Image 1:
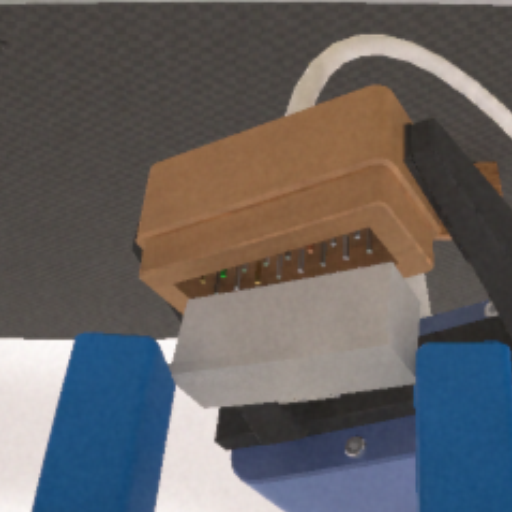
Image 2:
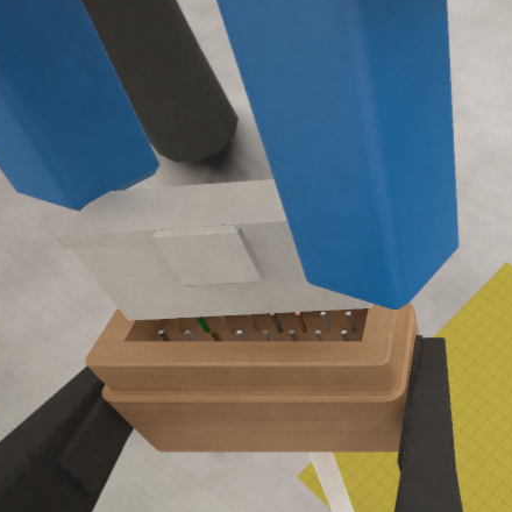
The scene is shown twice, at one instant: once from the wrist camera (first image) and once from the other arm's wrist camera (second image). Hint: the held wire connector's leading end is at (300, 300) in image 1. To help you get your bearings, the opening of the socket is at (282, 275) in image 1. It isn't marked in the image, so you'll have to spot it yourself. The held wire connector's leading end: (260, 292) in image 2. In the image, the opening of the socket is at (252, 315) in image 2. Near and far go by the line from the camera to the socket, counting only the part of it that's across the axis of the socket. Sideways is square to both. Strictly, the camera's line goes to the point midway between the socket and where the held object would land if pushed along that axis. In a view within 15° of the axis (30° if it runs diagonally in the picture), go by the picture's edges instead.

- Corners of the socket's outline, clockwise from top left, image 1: (172, 284), (369, 226), (399, 264), (209, 315)
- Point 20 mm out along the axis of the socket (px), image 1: (276, 385)
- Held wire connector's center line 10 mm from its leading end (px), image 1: (291, 354)
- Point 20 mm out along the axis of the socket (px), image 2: (196, 205)
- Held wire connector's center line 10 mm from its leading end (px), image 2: (230, 234)
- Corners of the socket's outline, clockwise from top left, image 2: (152, 292), (371, 292), (361, 341), (123, 341)
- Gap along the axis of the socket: 5.5 mm
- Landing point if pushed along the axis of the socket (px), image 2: (272, 317)
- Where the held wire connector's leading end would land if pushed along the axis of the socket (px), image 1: (301, 271)
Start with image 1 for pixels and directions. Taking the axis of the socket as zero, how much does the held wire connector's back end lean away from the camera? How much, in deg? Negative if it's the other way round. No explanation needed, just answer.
-1
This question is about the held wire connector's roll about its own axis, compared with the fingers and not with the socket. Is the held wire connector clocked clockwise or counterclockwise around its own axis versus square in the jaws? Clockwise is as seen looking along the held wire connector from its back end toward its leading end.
Counterclockwise
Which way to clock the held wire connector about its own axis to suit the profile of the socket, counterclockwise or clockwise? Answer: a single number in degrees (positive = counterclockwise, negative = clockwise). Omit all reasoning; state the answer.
1
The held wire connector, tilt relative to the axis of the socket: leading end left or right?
Right
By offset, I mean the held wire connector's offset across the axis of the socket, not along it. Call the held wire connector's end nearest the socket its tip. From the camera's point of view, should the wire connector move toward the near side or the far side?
Toward the far side.
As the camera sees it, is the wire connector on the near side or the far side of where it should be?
the near side
